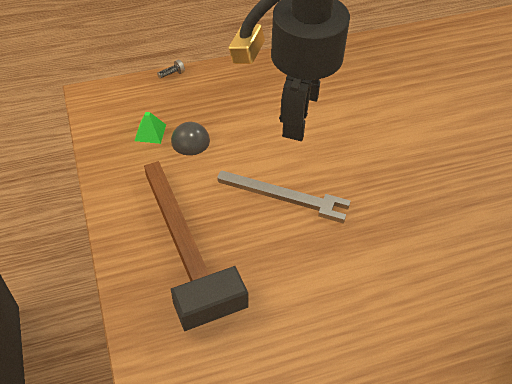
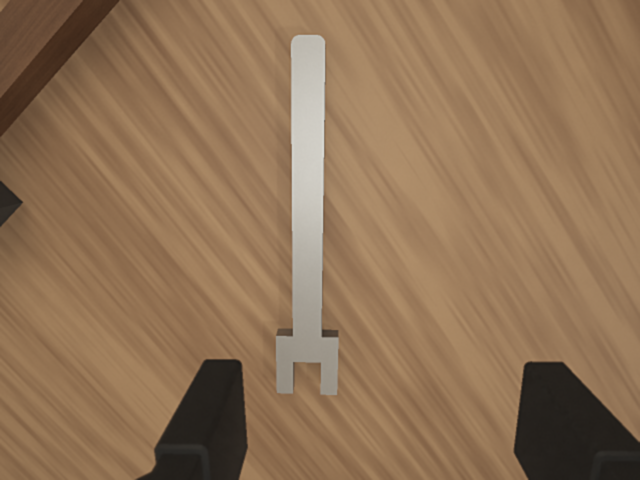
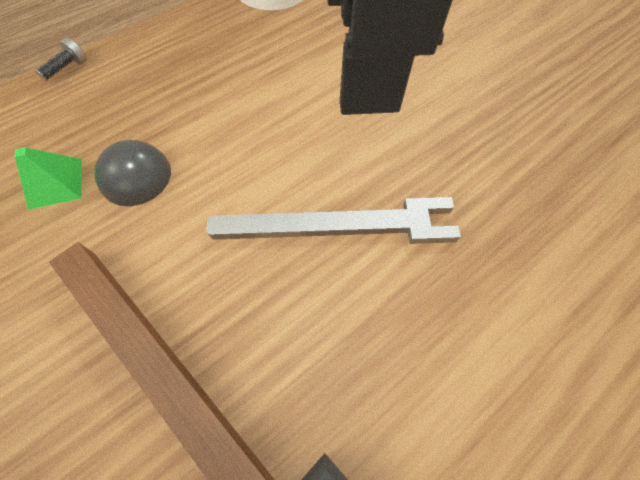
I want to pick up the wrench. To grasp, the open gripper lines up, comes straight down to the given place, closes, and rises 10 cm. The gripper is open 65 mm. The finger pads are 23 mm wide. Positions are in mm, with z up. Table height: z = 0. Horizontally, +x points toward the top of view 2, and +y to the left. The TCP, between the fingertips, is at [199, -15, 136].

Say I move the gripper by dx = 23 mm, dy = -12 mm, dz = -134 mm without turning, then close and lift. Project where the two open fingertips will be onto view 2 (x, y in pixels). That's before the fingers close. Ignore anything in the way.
[317, 209] and [441, 208]

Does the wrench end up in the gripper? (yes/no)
no

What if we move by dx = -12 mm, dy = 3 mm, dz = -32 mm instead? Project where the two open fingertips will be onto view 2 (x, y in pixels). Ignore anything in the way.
[257, 375] and [461, 376]

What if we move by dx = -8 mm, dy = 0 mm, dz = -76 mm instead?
[283, 307] and [440, 308]
